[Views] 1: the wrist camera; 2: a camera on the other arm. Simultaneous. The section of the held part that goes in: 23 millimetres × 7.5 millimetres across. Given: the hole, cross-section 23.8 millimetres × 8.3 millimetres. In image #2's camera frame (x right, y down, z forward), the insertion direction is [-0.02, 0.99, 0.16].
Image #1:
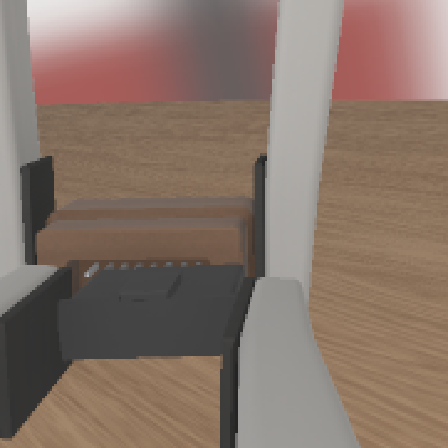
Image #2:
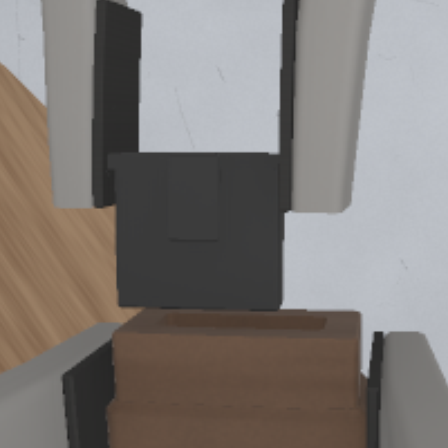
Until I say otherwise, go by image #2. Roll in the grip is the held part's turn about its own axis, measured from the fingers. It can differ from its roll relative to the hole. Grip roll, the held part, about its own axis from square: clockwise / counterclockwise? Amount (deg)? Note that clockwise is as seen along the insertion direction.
Counterclockwise, 5°
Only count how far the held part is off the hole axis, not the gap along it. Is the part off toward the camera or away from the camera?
away from the camera
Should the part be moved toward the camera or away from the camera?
toward the camera
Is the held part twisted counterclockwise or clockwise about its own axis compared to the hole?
Counterclockwise
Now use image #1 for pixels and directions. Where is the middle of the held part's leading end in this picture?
[172, 289]
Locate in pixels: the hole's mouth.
[138, 284]
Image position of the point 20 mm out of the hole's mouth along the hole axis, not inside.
[110, 321]
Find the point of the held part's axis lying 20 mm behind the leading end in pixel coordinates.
[148, 326]
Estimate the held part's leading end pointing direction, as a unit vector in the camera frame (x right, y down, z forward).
[-0.01, -0.19, 0.98]
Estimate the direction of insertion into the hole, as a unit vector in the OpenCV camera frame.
[-0.01, -0.19, 0.98]
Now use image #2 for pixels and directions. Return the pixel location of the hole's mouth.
[241, 321]
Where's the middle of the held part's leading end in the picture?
[201, 304]
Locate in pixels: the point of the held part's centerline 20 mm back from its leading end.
[200, 161]
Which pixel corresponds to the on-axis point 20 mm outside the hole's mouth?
[240, 178]
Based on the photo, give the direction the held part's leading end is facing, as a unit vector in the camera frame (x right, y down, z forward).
[-0.03, 0.99, 0.17]
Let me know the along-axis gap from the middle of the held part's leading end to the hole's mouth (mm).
2.3 mm
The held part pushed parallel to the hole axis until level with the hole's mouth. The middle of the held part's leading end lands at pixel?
[201, 319]
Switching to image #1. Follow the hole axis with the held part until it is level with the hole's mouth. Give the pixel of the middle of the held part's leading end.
[174, 285]
